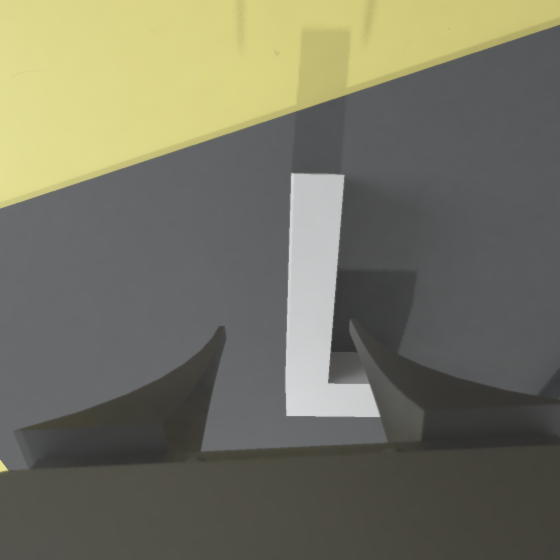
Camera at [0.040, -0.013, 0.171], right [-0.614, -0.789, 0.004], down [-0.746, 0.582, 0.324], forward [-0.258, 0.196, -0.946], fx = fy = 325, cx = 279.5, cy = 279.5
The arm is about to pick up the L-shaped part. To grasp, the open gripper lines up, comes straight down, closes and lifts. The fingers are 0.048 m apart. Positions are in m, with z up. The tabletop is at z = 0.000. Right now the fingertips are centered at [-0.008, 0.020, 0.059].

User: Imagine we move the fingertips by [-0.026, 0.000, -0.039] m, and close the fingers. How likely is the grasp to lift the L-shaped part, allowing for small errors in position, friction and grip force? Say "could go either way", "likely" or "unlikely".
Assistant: likely

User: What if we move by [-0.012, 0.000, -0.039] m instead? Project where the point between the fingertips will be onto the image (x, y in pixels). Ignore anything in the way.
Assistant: [300, 309]

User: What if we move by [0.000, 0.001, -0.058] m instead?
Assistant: [282, 281]

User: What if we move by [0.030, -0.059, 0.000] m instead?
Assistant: [375, 162]

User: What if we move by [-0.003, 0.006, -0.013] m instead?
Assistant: [280, 326]

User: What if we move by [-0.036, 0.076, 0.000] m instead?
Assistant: [204, 474]

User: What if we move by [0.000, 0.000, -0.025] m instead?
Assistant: [286, 303]

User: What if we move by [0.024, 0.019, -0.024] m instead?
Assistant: [219, 289]
